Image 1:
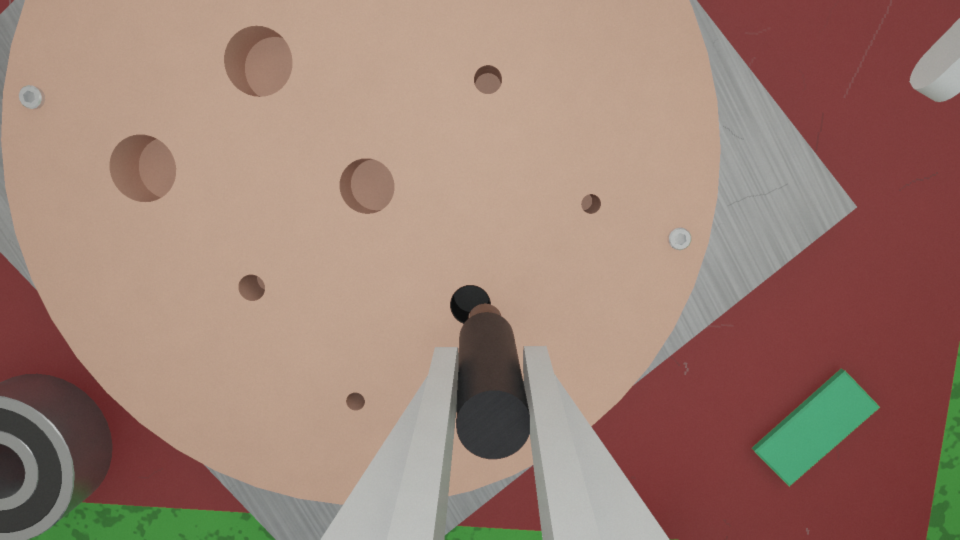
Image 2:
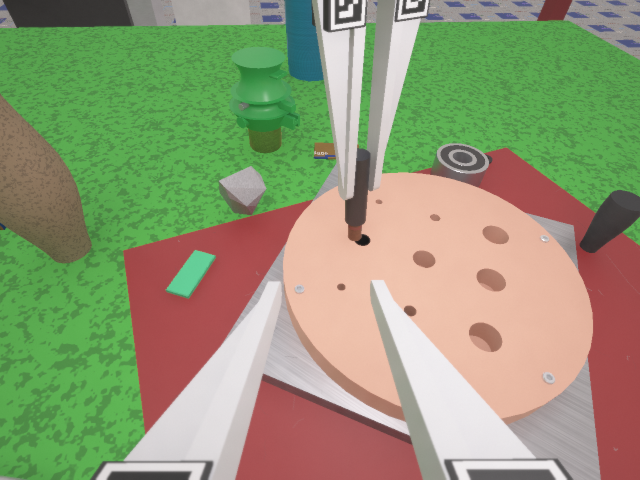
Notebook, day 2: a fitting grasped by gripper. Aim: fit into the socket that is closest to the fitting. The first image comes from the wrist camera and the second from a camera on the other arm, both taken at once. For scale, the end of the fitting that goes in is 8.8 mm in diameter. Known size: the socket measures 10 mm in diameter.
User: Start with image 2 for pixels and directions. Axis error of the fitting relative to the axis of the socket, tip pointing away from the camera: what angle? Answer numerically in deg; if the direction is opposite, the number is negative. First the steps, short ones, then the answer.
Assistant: Tip at [354, 236]
50 mm back along its center line: [357, 170]
If it were straight, that would be at [364, 174]
The difference has a component of 2.8 px away from the camera
At about 1.11 px/mm, that's 2.8 / 1.11 = 2.5 mm
Its tail end leans asin(2.5 / 50) = 3° that way, so its tip points towards the camera
So: -3

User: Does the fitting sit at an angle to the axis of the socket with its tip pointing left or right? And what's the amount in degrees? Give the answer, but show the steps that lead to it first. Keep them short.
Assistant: Tip at [354, 236]
50 mm back along its center line: [357, 170]
If it were straight, that would be at [364, 174]
The difference has a component of 7.1 px left
At about 1.83 px/mm, that's 7.1 / 1.83 = 3.9 mm
Its tail end leans asin(3.9 / 50) = 4° that way, so its tip points right
So: Right, 4°
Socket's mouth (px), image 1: [470, 305]
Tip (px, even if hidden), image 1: [485, 319]
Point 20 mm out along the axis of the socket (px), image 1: [468, 322]
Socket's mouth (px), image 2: [362, 239]
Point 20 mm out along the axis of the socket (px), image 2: [366, 217]
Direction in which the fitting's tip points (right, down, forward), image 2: [0.03, 0.72, 0.69]
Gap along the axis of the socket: 1.2 mm
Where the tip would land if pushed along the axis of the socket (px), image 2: [354, 238]
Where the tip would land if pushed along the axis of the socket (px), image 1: [485, 318]

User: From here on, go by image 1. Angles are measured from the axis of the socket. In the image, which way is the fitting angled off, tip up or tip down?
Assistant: Tip up
